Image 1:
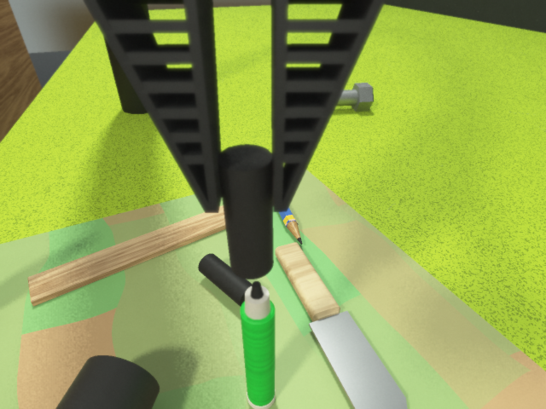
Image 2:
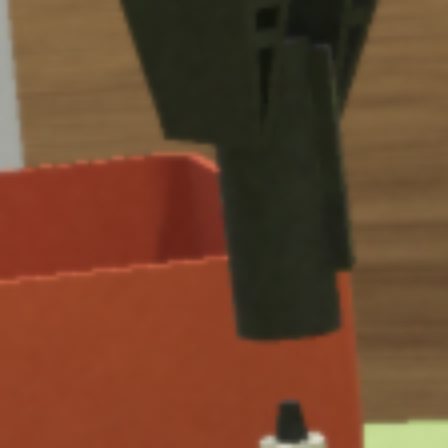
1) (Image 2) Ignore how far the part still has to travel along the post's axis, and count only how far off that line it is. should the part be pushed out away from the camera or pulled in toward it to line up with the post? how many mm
pulled in toward the camera, 1 mm
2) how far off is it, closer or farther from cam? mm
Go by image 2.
farther, 1 mm
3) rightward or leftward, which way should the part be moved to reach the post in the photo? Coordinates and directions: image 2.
leftward
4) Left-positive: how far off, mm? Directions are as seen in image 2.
-1 mm
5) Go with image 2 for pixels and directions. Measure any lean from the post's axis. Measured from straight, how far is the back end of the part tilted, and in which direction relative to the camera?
2°, away from the camera
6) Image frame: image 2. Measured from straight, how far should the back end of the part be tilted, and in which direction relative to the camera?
2°, toward the camera
